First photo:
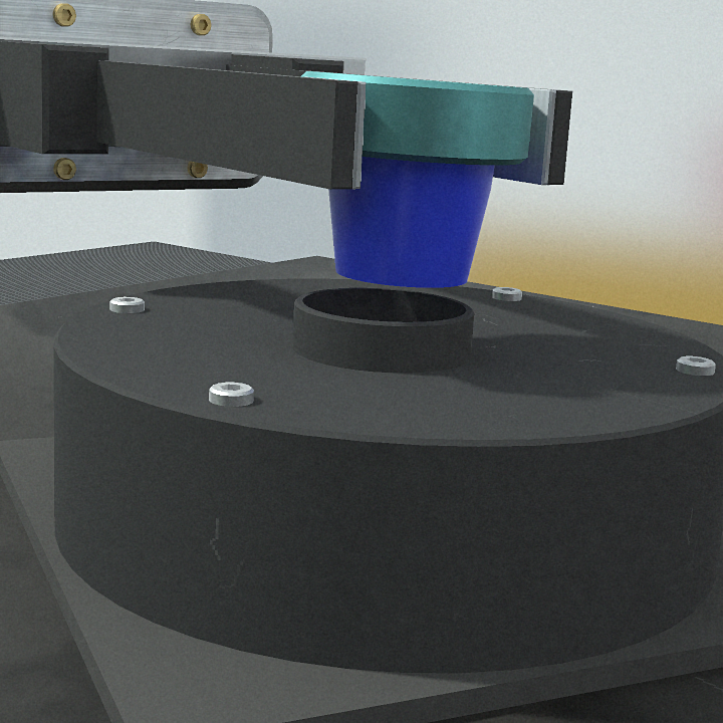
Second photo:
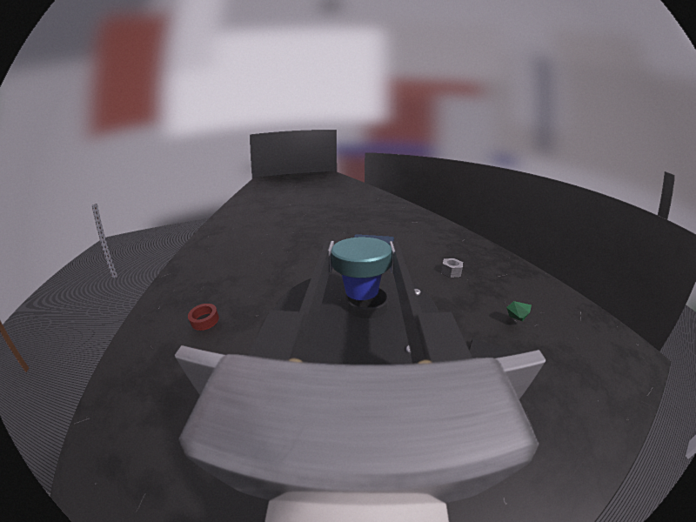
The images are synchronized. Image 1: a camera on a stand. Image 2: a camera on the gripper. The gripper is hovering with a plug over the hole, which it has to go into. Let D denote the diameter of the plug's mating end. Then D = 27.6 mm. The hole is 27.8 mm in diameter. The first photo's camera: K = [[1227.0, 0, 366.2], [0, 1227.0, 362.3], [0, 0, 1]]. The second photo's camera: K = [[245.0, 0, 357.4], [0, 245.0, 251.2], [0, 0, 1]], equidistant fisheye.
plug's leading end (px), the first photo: [401, 275]
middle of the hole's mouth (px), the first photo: [384, 304]
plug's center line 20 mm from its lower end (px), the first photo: [411, 157]
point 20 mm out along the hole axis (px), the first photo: [391, 186]
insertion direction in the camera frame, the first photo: [-0.06, 0.97, 0.24]
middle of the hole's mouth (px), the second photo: [367, 295]
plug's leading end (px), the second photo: [361, 290]
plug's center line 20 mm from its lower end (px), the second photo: [361, 265]
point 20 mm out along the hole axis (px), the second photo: [367, 271]
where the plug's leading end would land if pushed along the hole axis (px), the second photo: [361, 296]
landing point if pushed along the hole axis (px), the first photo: [399, 302]

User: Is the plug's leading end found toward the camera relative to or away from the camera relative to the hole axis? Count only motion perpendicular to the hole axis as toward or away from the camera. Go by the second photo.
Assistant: toward

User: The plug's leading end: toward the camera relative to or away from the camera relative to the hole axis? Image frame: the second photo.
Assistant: toward

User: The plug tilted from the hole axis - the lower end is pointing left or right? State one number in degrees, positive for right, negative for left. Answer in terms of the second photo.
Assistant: 1
